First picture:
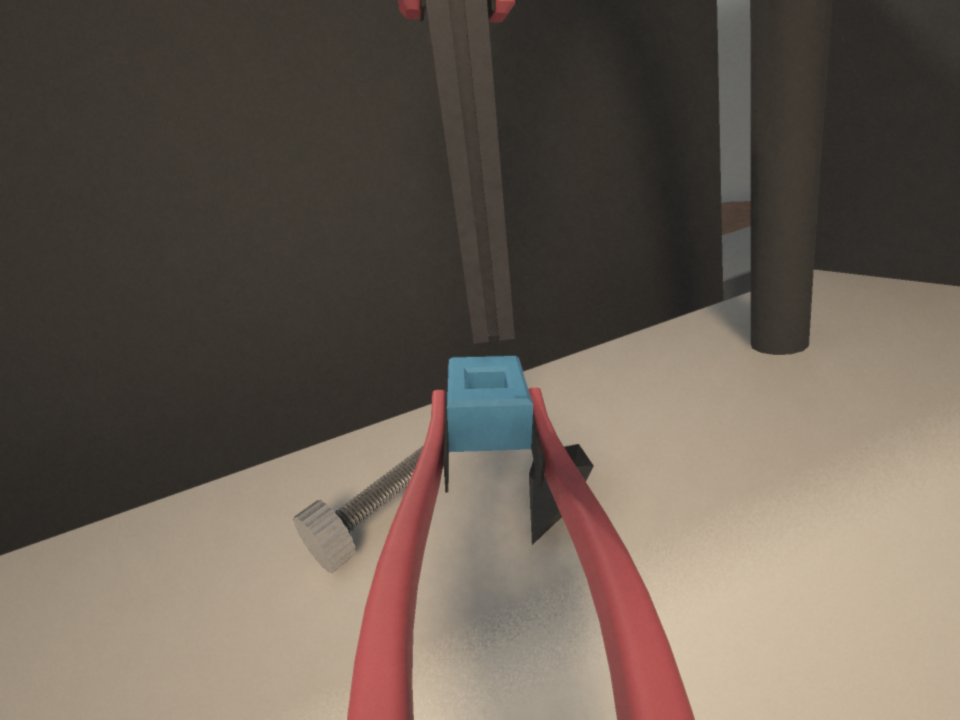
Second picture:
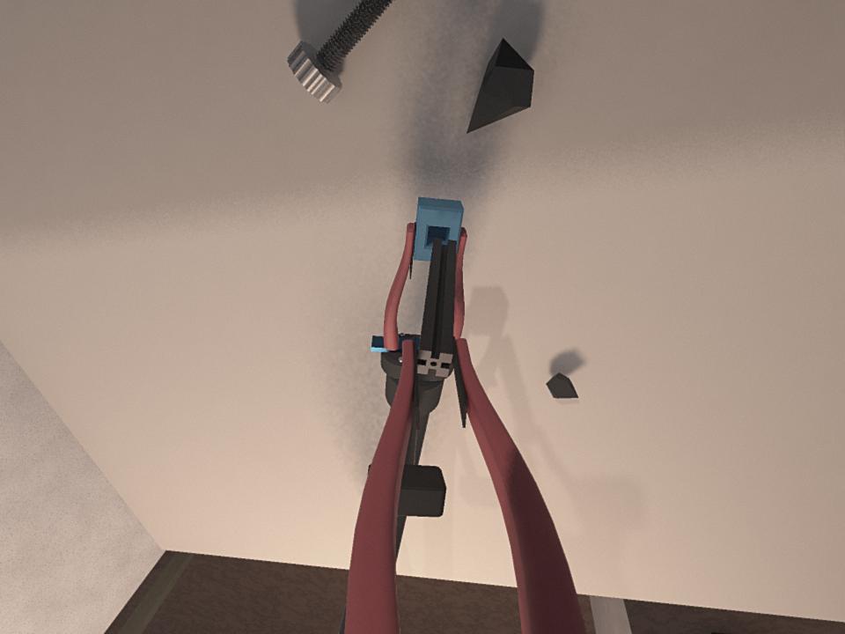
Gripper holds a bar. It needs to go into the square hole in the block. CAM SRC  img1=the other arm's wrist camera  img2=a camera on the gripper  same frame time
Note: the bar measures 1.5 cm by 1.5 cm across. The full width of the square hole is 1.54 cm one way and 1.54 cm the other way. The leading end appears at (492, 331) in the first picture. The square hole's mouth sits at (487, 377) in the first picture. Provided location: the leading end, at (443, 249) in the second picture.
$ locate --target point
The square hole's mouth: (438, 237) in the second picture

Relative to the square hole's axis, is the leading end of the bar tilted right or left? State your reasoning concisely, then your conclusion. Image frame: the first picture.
Leading end at (492, 331)
50 mm back along its center line: (477, 193)
If it were straight, that would be at (493, 189)
The difference has a component of 16.1 px left
At about 3.09 px/mm, that's 16.1 / 3.09 = 5.2 mm
Its rear end leans asin(5.2 / 50) = 6° that way, so its leading end points right
So: right
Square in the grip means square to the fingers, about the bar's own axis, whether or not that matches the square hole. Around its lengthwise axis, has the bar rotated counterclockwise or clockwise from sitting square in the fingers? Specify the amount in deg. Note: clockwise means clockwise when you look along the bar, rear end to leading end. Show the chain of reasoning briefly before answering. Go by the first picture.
Across its leading end, its midline runs from (473, 333) to (512, 329)
Square in the fingers, that would run from (473, 335) to (512, 328)
So it's rolled about 7° clockwise
So: clockwise, 7°
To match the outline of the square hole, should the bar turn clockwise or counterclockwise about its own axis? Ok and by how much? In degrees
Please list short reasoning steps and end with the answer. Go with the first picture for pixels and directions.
Across its leading end, its midline runs from (473, 333) to (512, 329)
Matched to the square hole, that would run from (473, 334) to (512, 329)
So it's rolled about 1° clockwise
So: counterclockwise, 1°
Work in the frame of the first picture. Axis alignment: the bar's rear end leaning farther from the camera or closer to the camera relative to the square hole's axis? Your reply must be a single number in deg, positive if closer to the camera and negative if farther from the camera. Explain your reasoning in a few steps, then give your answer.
If it were straight, the bar would be seen about 69° from end-on
It's seen about 62° from end-on
Its rear end leans 69 - 62 = 7° closer to the camera, so its leading end points farther from the camera
So: +7
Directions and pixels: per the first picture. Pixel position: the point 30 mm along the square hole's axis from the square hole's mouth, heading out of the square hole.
(487, 304)
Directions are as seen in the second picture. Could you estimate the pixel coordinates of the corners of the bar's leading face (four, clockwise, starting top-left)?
(433, 237), (456, 240), (452, 260), (430, 257)
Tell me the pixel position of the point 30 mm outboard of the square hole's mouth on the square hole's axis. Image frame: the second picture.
(441, 255)
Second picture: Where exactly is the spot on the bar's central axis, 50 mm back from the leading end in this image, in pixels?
(439, 293)
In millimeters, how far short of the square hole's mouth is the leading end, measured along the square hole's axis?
19.2 mm
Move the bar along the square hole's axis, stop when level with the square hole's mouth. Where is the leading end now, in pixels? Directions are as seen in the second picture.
(441, 237)
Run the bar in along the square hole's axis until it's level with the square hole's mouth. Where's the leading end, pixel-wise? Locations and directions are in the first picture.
(492, 376)
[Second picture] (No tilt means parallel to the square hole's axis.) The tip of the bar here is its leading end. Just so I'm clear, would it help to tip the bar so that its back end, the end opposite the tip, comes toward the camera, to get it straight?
Yes
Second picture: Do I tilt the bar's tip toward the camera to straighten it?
No.
